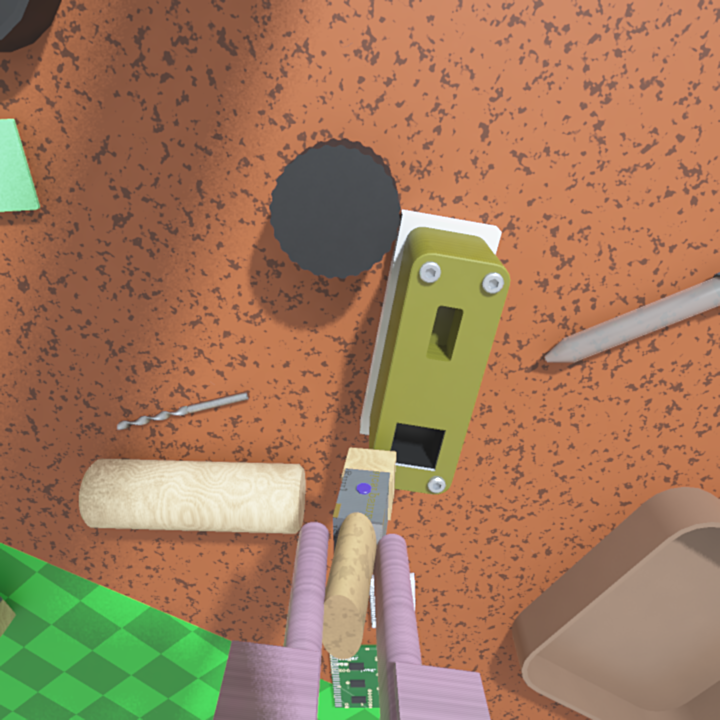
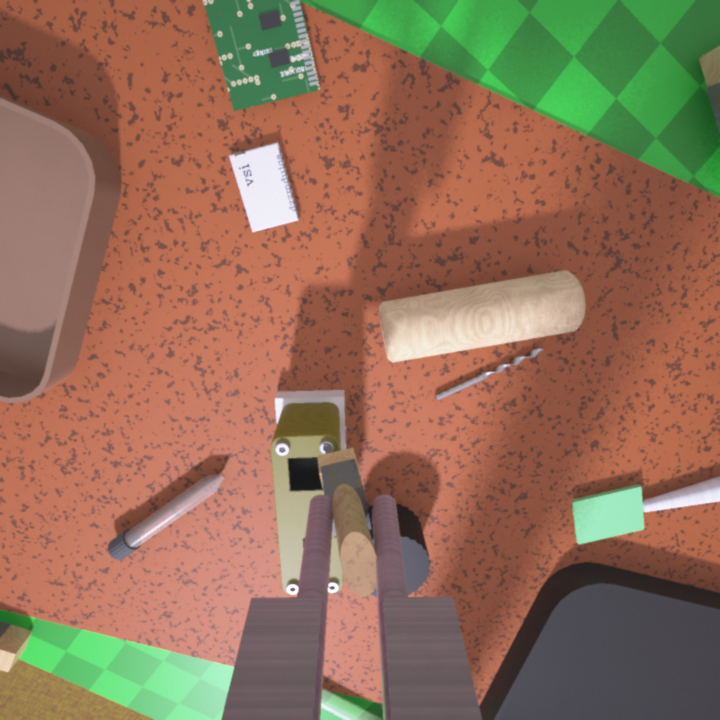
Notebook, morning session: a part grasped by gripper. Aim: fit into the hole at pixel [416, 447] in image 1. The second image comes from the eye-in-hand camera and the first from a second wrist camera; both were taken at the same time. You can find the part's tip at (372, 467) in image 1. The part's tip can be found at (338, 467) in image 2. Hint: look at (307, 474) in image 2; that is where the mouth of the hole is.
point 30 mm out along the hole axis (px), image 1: (422, 504)
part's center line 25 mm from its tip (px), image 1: (362, 519)
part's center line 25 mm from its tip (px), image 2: (345, 498)
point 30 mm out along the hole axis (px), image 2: (302, 516)
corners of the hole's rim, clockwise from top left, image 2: (288, 458), (325, 457), (326, 489), (290, 490)
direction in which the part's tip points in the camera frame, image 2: [-0.15, -0.24, 0.96]
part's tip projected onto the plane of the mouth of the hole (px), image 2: (338, 459)
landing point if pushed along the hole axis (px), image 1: (372, 456)

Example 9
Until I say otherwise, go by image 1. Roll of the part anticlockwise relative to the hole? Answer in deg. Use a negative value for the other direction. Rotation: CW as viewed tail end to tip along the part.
9

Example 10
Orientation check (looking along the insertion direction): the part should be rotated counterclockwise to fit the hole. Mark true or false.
False

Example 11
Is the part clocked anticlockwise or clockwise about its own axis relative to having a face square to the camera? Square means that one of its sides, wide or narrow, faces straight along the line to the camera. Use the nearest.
anticlockwise

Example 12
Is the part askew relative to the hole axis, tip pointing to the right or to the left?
right

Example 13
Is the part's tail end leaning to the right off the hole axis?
no

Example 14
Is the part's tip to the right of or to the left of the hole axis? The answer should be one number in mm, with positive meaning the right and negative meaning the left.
-15

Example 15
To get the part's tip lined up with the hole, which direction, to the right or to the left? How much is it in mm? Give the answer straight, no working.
15 mm right

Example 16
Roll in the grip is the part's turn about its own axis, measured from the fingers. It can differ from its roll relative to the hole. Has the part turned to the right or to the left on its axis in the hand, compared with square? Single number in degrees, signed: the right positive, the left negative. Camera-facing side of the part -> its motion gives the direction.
-11

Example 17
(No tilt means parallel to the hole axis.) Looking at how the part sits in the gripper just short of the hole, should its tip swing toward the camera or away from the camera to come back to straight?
Its tip should swing 2° away from the camera.

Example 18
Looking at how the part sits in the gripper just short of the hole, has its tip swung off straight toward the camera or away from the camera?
Its tip has swung 2° toward the camera.

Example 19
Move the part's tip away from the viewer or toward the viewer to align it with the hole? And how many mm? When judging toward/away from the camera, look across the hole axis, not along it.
3 mm toward

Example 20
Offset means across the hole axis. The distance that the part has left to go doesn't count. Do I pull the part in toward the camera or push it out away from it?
Pull it in toward the camera, 3 mm.
